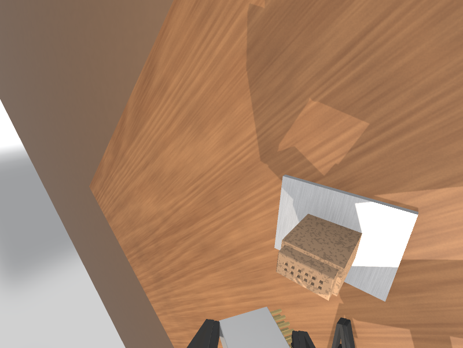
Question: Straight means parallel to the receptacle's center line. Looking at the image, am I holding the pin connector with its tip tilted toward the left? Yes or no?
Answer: No
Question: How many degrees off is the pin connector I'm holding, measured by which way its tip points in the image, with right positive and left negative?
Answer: 31°
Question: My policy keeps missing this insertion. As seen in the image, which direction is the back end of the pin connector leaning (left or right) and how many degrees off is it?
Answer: Left, 31 degrees
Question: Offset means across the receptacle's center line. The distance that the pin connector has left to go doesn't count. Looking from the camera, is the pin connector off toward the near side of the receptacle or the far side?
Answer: Far side
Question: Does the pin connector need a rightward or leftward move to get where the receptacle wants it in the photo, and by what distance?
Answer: Leftward, 8.2 mm
